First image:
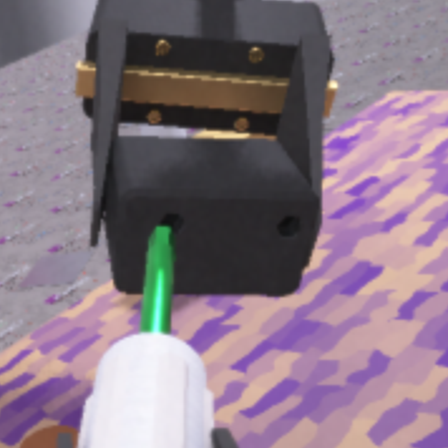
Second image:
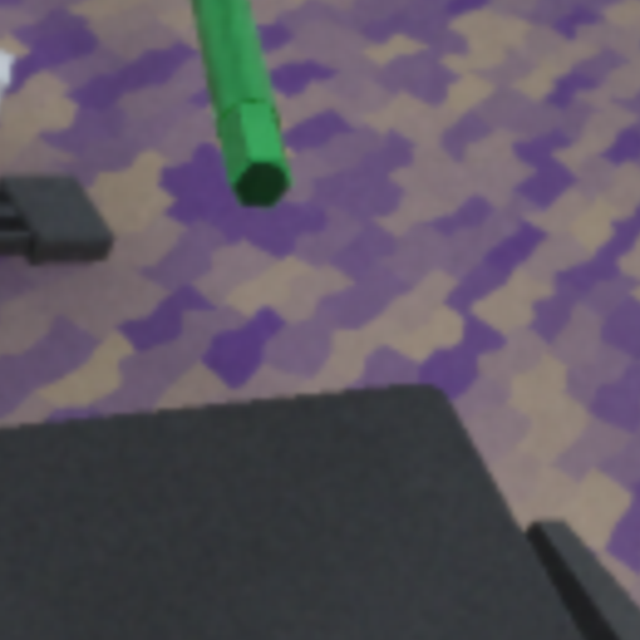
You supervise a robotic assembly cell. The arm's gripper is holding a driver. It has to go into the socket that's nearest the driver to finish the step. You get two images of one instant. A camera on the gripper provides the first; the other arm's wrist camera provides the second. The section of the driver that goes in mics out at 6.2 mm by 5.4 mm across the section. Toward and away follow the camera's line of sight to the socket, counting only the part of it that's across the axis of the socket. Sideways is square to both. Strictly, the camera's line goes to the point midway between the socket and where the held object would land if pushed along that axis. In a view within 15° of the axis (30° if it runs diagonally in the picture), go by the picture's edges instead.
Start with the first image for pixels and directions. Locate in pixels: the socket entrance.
(171, 225)

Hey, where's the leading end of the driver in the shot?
(162, 237)

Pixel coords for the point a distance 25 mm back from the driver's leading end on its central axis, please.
(158, 285)

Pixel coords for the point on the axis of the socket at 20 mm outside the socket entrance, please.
(182, 256)

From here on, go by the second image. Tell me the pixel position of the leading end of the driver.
(261, 185)

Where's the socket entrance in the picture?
(259, 470)

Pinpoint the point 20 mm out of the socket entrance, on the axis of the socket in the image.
(199, 323)

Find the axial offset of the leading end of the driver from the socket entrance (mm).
28.2

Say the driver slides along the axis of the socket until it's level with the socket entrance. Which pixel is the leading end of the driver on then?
(359, 380)

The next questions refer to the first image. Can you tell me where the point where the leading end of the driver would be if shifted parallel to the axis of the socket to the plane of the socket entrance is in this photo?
(149, 193)

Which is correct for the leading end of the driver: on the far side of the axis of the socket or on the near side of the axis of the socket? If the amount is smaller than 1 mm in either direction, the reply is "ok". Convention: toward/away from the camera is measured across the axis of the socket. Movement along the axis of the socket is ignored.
Near side

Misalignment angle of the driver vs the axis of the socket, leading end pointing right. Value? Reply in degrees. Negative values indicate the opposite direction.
8

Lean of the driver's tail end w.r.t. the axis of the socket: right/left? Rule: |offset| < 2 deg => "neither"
Left

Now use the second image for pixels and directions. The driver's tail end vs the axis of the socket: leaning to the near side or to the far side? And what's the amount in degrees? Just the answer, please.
4 deg to the far side
